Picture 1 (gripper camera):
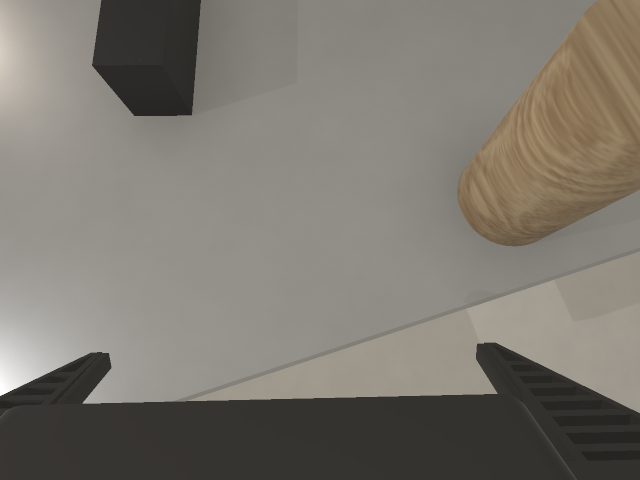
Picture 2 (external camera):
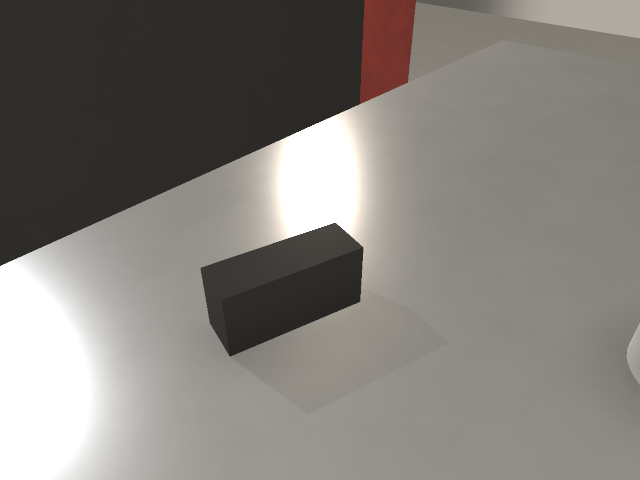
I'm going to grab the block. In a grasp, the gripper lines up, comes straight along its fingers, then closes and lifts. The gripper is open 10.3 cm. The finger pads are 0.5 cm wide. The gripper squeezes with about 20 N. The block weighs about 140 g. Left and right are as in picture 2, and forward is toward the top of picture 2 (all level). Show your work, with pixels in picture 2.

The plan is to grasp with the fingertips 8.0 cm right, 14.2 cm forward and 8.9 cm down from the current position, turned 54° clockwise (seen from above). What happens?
Open fingertips: [187, 389] and [270, 278]
Their height above the table: 0.9 cm
Way in: clear.
The fingers overlap it by 4.3 cm from their tips.
They meet a corner or a slope.
That's too steep for friction to hold.
Answer: It slips out as the fingers close.
